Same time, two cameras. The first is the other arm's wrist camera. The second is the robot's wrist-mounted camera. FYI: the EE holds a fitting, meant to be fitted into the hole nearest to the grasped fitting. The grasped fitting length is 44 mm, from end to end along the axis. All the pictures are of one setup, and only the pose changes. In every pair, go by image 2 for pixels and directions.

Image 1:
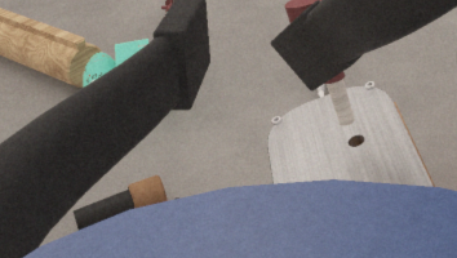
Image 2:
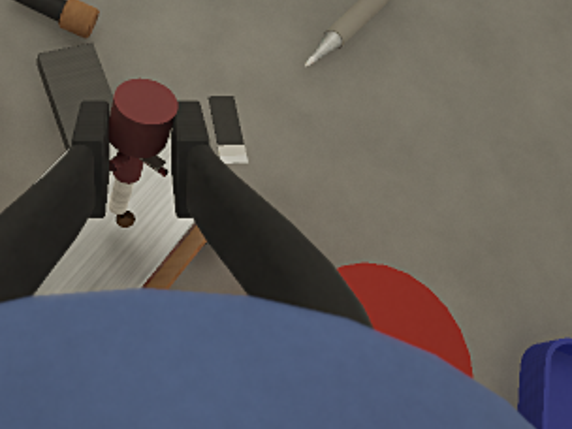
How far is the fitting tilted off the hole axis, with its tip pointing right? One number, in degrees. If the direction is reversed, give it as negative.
-11
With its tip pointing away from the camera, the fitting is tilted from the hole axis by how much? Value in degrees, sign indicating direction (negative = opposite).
-8
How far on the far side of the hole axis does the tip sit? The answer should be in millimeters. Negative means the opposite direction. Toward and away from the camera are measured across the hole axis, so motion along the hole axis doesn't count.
-1.8
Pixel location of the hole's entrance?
(125, 219)
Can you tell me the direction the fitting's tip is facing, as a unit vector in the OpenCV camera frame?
[-0.19, 0.66, 0.72]

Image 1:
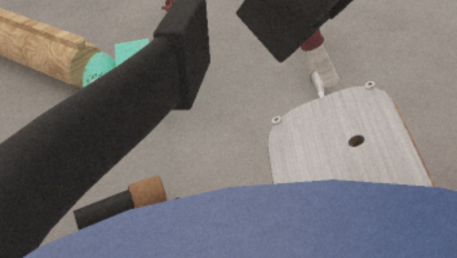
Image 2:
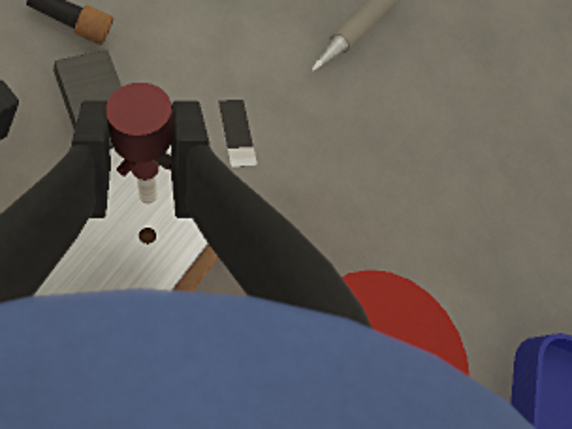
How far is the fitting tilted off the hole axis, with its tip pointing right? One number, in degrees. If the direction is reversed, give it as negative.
4
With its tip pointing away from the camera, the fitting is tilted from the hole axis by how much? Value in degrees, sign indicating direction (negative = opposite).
-2
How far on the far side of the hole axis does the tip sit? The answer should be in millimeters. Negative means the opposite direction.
1.2
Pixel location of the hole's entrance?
(147, 235)
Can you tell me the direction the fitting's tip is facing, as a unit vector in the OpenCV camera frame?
[0.06, 0.55, 0.83]

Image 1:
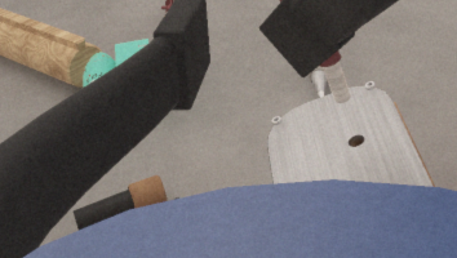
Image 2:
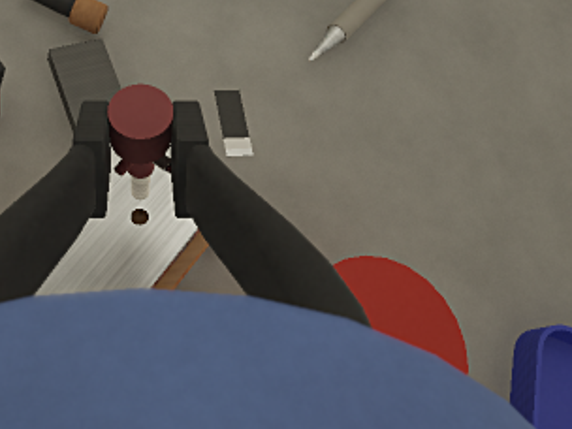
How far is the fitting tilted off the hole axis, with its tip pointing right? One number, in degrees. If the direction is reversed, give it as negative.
0
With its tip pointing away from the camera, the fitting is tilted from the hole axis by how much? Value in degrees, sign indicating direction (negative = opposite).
2
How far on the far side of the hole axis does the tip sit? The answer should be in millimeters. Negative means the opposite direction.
-1.2
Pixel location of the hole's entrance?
(139, 216)
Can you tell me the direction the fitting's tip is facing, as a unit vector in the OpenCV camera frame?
[0.00, 0.51, 0.86]

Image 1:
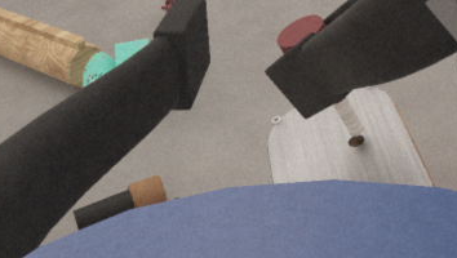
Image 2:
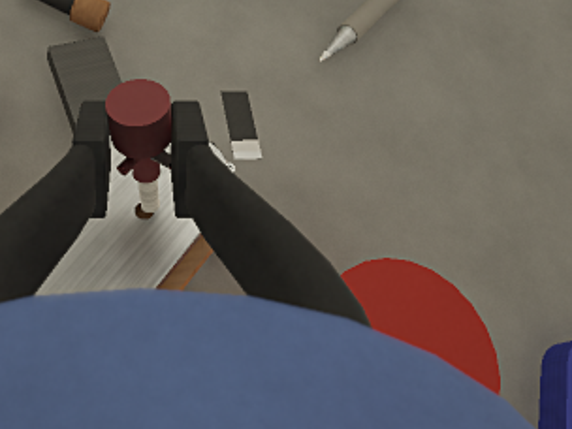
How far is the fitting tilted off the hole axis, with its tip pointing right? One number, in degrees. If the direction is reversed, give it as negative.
5
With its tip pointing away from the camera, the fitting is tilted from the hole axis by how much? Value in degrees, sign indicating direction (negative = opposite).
-6
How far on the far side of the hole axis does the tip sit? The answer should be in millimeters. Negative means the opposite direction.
0.1
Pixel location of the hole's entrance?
(144, 210)
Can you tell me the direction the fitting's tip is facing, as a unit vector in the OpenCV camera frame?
[0.08, 0.65, 0.76]
